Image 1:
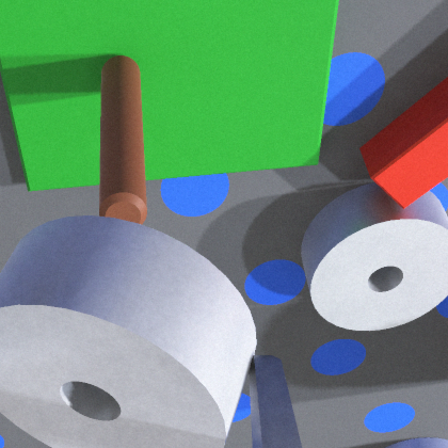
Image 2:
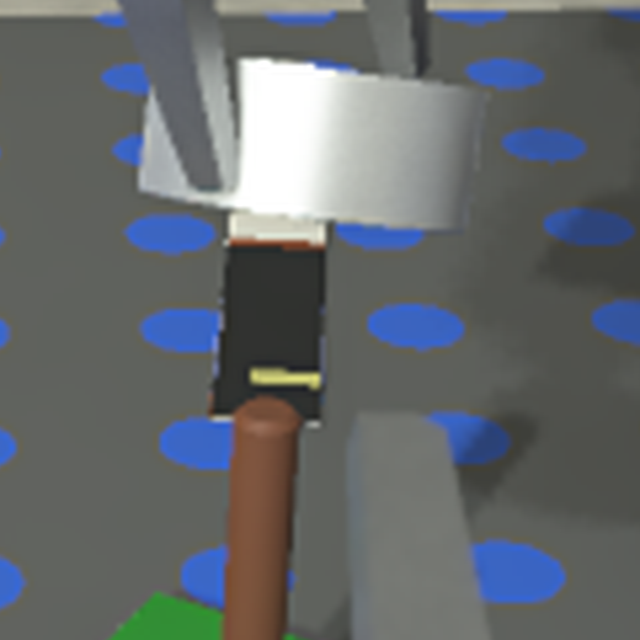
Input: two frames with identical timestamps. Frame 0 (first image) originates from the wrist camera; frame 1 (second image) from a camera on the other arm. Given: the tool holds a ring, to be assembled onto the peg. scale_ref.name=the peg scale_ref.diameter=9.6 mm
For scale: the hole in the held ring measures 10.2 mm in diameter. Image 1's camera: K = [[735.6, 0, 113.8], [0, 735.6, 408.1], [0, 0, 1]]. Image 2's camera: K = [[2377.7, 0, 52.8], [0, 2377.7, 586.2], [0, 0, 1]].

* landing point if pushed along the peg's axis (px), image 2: (287, 419)
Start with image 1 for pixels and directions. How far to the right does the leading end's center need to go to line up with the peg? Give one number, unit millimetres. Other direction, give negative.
-1
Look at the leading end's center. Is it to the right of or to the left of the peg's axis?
right
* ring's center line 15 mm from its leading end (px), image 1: (97, 386)
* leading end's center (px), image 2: (300, 209)
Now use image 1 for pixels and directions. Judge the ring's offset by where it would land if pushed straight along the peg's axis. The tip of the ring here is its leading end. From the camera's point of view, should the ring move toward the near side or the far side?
Toward the far side.
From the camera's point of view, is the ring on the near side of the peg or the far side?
The near side.
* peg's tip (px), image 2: (267, 410)
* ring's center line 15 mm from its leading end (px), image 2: (317, 93)
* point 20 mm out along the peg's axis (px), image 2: (274, 280)
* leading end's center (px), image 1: (129, 315)
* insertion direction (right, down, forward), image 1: [0.00, -0.78, 0.62]
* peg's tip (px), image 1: (123, 216)
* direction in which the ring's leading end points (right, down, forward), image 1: [0.35, -0.80, 0.49]
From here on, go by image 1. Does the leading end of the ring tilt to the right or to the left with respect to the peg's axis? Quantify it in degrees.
right, 21 degrees
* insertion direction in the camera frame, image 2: [0.00, 0.84, 0.55]
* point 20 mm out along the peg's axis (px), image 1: (124, 285)
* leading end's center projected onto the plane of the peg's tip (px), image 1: (126, 201)
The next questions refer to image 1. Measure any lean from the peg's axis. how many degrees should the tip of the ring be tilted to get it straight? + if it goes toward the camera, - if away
-6°
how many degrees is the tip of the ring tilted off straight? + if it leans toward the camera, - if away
+6°
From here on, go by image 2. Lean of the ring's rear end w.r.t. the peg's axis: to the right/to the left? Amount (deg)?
right, 4 degrees
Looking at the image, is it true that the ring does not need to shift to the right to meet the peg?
Yes
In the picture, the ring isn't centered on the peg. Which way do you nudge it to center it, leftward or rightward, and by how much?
Leftward, 3 mm
